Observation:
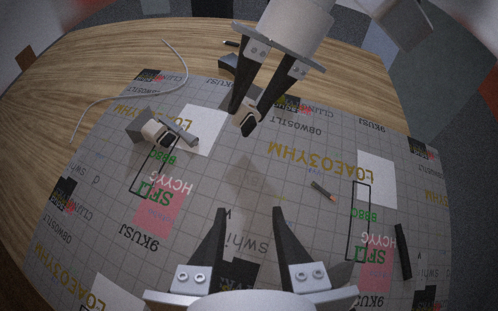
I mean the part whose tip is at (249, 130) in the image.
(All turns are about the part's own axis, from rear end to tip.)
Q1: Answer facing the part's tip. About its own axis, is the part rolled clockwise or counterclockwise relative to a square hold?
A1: Clockwise
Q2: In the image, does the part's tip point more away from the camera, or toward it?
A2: Toward
